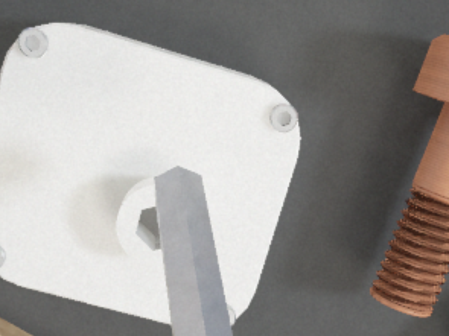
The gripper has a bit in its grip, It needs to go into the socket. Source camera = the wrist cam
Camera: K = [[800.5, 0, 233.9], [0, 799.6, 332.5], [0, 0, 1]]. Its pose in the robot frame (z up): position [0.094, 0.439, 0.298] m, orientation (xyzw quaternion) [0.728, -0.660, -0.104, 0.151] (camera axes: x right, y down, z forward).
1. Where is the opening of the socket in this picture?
(159, 227)
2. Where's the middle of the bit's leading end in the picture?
(177, 185)
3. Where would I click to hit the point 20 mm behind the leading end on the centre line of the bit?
(190, 261)
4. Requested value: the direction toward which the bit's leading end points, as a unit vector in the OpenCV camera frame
[-0.15, -0.75, 0.65]
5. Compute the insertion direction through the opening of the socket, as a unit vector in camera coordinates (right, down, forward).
[-0.05, -0.36, 0.93]
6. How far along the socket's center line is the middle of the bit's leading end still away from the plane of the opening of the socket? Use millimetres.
Hard to tell when looking along the axis: roughly 13 to 31 mm. A side view would help.
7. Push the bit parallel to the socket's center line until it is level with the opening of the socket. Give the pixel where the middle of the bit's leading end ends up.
(179, 169)
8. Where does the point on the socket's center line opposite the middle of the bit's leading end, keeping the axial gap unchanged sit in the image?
(155, 249)
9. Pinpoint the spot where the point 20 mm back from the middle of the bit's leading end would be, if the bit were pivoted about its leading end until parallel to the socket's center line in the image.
(175, 208)
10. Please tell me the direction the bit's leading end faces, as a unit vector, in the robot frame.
[0.45, 0.15, -0.88]
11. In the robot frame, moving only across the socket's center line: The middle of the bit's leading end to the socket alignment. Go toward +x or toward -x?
-x
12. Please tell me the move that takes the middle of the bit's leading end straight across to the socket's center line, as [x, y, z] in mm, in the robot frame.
[-12.3, 3.1, 0.0]
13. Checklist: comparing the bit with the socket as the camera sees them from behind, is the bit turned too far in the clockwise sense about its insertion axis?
No
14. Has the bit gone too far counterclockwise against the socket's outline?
Yes
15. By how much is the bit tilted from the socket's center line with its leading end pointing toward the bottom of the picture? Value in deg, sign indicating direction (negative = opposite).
-28
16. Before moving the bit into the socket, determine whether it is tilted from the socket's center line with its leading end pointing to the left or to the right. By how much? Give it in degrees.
6° left
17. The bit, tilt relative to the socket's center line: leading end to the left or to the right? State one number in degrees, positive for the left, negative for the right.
6
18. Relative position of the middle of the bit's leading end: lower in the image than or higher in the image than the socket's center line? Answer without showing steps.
higher
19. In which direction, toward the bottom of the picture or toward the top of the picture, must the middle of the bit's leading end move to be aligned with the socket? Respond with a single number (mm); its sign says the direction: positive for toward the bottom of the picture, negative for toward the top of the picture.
12
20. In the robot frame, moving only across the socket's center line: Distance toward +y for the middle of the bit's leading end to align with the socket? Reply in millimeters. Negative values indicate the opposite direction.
3
